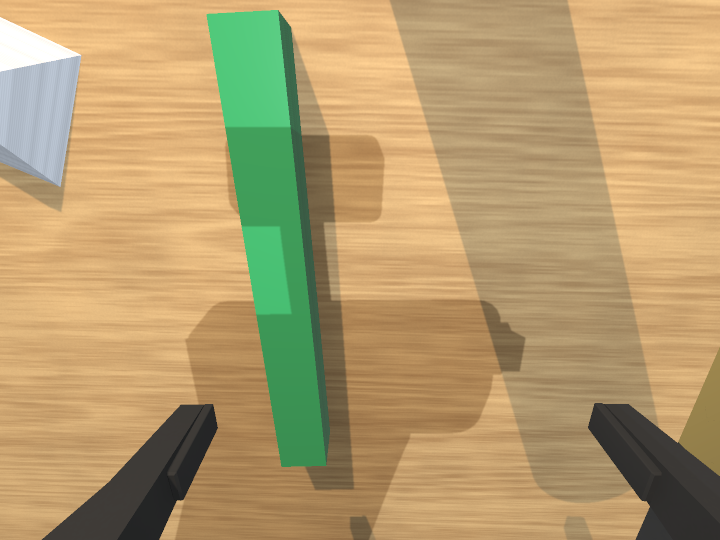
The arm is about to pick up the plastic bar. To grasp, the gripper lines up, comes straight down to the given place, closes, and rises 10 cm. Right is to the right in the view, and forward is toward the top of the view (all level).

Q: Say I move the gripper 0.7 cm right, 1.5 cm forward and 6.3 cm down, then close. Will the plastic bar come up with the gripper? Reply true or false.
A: false
